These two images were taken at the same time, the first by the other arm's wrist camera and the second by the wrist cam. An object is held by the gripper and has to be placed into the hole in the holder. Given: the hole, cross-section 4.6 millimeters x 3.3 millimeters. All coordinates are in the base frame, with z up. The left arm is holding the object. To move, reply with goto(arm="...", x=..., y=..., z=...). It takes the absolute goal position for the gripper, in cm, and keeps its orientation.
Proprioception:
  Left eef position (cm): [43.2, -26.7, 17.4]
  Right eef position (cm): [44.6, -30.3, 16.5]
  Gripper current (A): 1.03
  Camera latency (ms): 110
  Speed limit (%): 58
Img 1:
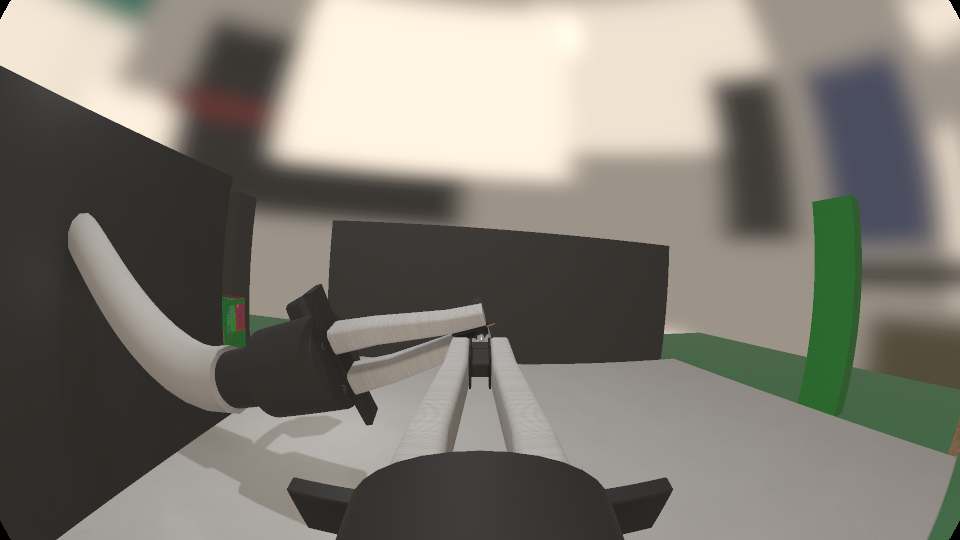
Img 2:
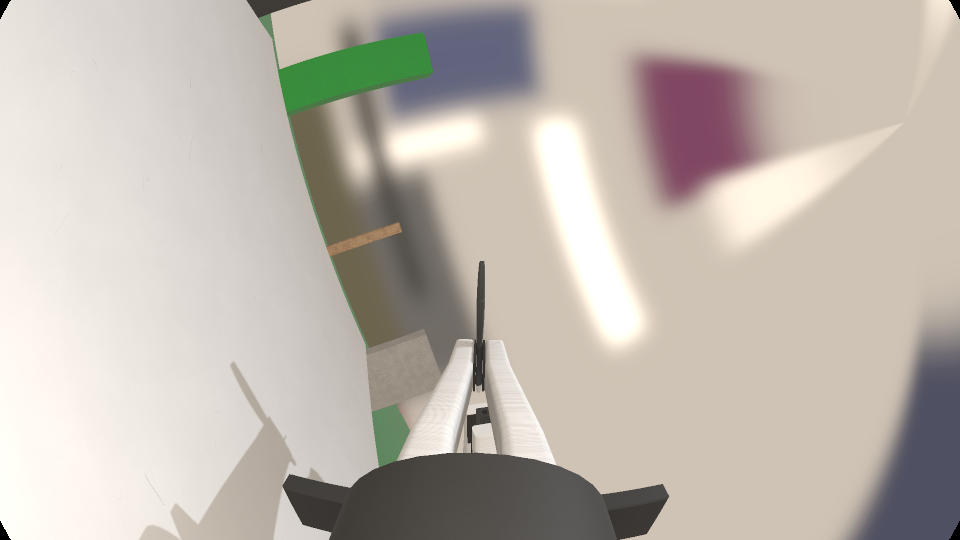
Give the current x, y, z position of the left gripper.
[43.2, -26.7, 17.4]
